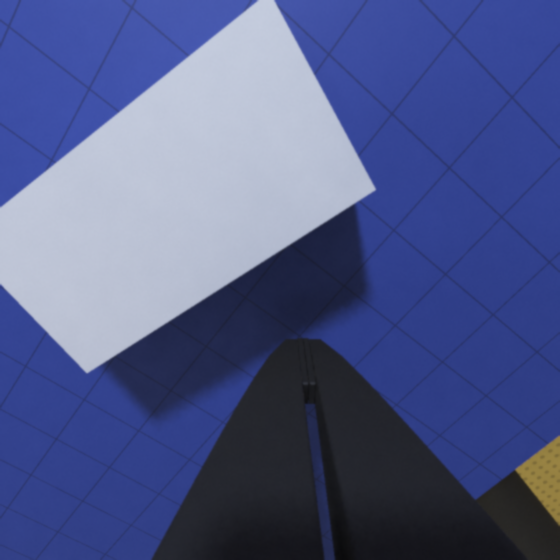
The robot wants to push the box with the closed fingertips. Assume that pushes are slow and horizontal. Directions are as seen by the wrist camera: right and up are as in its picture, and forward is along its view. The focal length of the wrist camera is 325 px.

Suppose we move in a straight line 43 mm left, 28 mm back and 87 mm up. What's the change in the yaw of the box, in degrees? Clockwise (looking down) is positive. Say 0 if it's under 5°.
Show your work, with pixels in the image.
The push goes from (302, 346) to (187, 119).
In the image, it goes mostly up.
The center of mass is at (178, 210). Projected to the push's height, it's at (182, 208).
The push's line passes right of the center of mass.
Pushing up, right of the center of mass, turns it counterclockwise.
Answer: -36

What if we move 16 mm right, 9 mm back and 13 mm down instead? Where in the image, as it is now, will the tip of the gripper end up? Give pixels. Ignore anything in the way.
(342, 382)

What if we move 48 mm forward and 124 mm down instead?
(296, 540)
